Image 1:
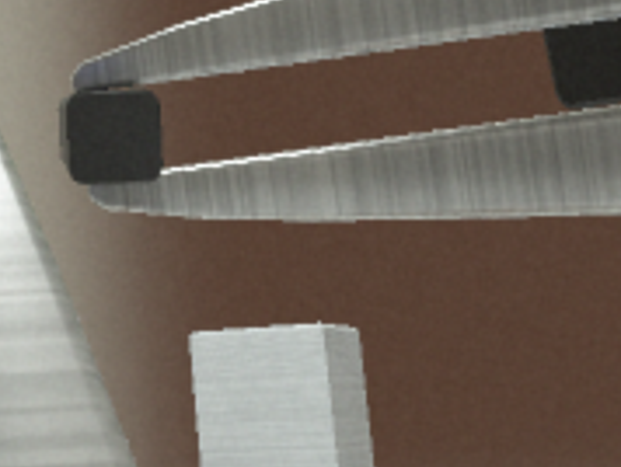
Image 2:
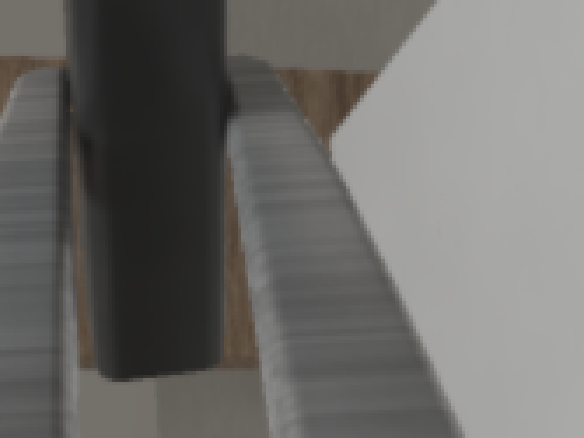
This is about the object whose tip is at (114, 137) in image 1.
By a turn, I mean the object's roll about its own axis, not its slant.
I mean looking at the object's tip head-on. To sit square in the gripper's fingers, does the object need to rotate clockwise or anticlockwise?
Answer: Anticlockwise
